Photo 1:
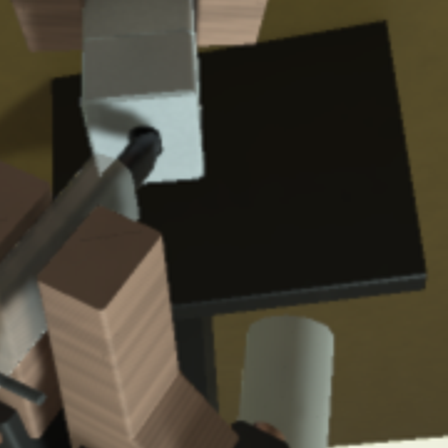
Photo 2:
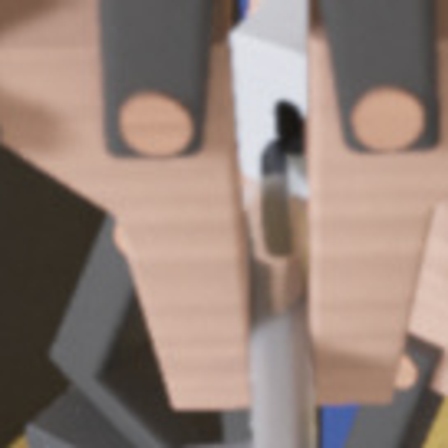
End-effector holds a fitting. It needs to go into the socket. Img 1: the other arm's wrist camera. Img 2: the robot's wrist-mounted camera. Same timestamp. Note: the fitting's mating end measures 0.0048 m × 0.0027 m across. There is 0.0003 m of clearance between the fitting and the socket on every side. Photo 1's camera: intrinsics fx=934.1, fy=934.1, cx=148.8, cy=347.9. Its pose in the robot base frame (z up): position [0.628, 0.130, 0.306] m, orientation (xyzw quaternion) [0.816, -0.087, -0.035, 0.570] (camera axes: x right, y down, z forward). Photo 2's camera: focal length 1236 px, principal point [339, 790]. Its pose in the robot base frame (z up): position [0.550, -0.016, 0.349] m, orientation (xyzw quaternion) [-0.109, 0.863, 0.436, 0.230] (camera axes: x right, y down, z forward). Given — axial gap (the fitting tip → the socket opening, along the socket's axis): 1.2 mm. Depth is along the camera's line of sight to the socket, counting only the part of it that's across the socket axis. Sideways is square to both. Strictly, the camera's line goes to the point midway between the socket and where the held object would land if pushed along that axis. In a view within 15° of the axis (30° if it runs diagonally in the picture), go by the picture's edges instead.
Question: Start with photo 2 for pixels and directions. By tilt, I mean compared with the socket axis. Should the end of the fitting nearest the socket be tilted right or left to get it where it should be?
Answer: right

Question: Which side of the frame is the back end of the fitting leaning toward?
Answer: Right

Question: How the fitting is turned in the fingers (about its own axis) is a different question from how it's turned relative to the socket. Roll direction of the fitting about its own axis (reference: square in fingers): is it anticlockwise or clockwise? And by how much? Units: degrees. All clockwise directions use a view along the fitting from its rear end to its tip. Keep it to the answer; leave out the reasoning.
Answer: 6 degrees anticlockwise

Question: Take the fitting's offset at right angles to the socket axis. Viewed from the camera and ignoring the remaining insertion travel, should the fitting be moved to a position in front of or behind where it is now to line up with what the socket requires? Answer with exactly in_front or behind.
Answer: in_front
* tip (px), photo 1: [154, 140]
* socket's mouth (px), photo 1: [145, 143]
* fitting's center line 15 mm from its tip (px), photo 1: [79, 230]
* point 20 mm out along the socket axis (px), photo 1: [147, 293]
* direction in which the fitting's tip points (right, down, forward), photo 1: [0.52, -0.72, 0.46]
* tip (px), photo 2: [273, 147]
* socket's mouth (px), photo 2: [290, 128]
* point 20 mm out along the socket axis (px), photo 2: [177, 257]
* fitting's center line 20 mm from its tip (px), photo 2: [280, 315]
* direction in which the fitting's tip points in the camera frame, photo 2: [-0.05, -0.94, 0.35]
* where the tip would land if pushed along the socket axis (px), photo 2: [280, 140]
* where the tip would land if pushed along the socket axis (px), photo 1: [154, 132]

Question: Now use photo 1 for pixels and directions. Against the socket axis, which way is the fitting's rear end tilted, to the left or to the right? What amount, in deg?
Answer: 32 degrees left

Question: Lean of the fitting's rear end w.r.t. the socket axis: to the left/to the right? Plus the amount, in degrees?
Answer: 32 degrees left

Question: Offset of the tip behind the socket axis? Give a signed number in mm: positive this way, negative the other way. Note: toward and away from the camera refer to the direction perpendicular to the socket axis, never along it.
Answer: -2

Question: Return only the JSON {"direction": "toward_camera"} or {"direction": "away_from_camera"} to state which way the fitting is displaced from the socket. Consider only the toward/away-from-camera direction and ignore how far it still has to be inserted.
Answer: {"direction": "toward_camera"}
